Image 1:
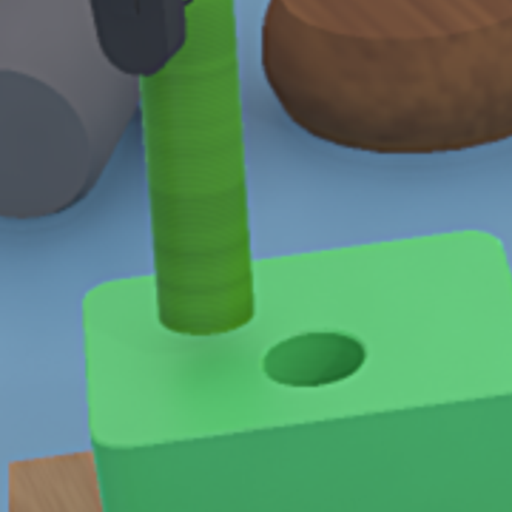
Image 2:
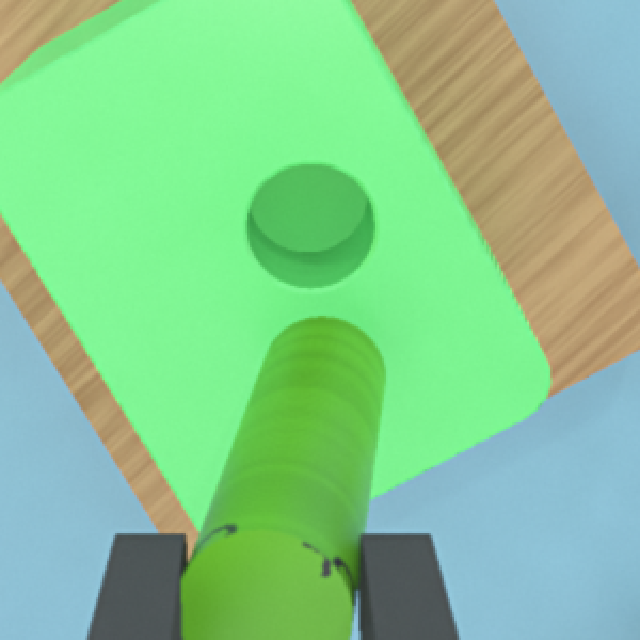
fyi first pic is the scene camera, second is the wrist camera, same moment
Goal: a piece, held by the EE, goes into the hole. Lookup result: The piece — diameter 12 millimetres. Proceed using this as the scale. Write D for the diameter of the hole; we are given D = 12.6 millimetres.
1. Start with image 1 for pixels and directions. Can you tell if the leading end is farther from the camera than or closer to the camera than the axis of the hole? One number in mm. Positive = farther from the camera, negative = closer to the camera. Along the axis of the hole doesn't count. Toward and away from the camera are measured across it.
+5.4

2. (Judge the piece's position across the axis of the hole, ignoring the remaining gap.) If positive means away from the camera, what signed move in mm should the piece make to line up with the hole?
-5.4 mm

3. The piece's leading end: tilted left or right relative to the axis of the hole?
Left

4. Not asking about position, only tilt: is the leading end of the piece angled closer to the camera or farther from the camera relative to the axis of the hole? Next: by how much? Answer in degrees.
Closer, 6°
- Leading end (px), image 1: (206, 314)
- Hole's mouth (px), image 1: (313, 356)
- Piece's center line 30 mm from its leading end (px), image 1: (189, 86)
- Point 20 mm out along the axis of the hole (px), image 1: (295, 215)
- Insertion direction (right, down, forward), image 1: [0.13, 0.88, 0.46]
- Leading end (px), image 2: (324, 375)
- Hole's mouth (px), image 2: (310, 227)
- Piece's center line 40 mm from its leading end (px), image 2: (272, 581)
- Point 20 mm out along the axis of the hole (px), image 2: (316, 291)
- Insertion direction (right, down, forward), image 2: [0.00, -0.19, 0.98]
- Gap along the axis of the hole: 4.8 mm
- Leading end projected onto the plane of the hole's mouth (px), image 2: (322, 357)
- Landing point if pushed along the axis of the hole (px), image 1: (211, 347)
